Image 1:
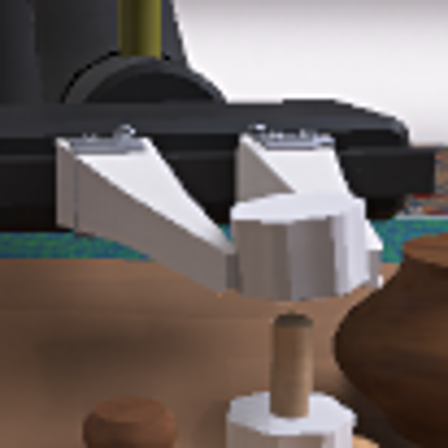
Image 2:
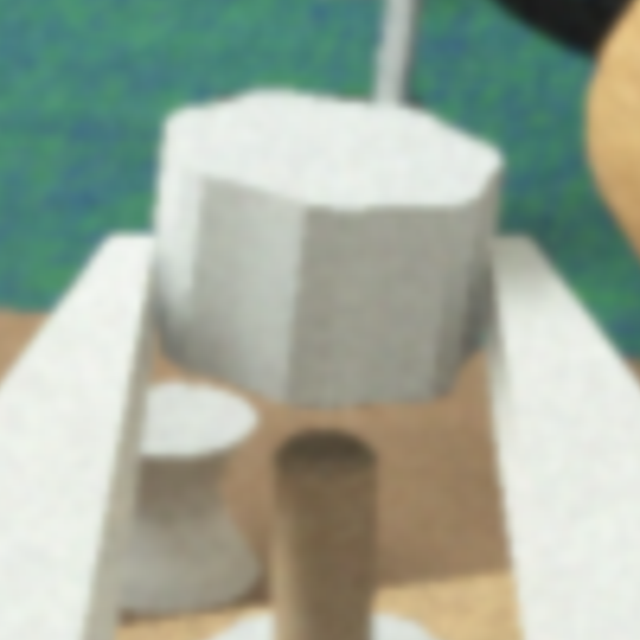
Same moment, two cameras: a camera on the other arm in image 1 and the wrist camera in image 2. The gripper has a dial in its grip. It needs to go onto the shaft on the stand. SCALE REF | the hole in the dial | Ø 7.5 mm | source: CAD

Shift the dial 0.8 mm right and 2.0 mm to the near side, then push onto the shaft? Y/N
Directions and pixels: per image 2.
No. Tilt the dial's upper end 6° left, pivoting on its lower end. Then make that move, and guide it straight on.
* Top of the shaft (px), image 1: [292, 317]
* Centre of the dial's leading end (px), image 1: [301, 284]
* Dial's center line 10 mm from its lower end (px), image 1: [297, 229]
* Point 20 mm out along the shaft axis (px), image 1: [296, 208]
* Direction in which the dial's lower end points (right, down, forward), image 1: [0.11, 0.95, 0.30]
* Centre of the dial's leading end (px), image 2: [311, 341]
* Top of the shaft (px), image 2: [324, 444]
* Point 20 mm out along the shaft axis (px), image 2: [324, 165]
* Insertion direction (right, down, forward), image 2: [0.00, 0.98, 0.18]
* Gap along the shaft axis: 6.7 mm
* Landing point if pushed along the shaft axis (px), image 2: [311, 432]
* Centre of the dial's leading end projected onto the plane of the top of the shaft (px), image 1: [299, 320]
